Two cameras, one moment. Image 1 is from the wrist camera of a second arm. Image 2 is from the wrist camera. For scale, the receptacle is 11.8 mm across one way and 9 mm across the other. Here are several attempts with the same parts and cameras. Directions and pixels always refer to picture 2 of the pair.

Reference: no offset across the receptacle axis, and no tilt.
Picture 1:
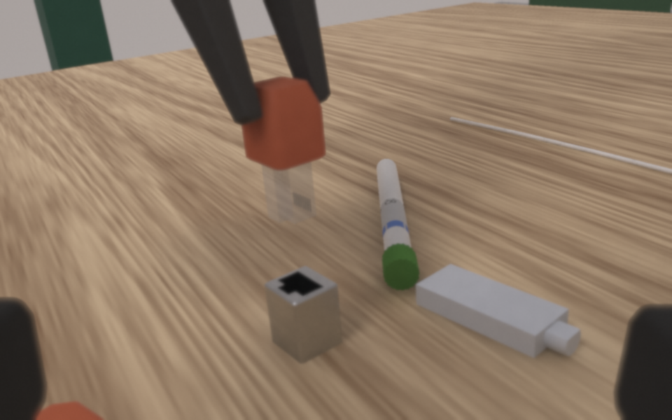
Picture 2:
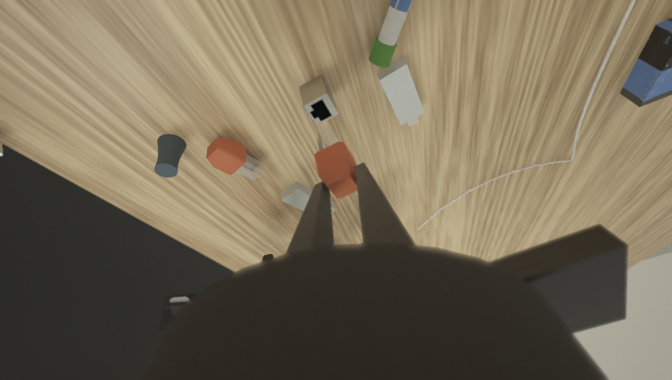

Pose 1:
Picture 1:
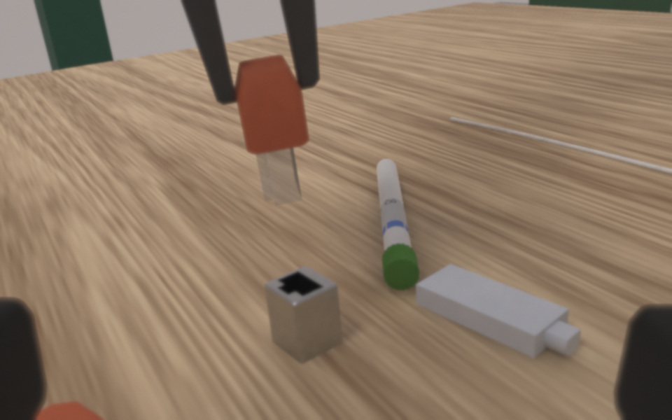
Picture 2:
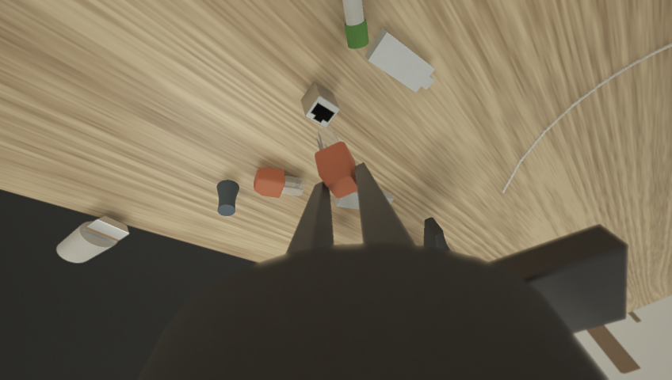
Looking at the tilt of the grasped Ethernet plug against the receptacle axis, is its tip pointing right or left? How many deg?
right, 2.5 degrees

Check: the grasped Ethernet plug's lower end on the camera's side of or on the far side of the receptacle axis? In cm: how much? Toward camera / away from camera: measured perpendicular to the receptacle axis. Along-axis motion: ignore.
camera's side, 0.23 cm

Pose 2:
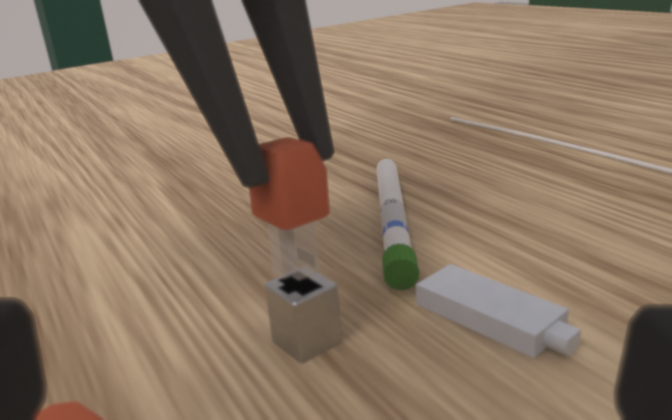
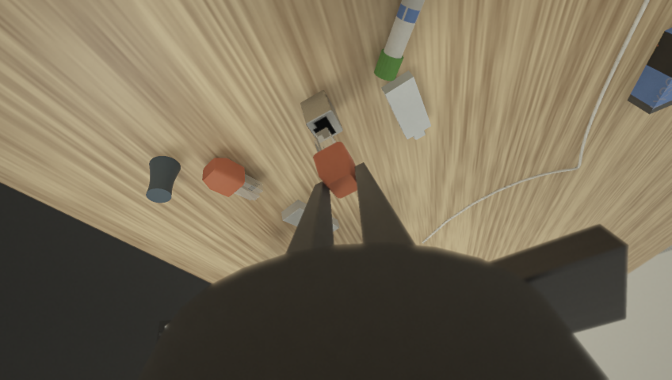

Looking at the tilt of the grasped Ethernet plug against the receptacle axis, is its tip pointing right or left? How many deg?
left, 1.5 degrees

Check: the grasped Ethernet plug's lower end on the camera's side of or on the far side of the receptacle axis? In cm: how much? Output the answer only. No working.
far side, 0.18 cm
